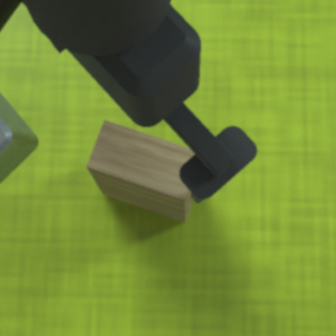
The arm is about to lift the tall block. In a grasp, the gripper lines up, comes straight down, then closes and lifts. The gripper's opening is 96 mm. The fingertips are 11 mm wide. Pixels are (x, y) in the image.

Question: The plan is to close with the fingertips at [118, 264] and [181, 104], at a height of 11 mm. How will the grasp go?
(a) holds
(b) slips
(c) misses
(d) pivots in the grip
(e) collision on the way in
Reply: a
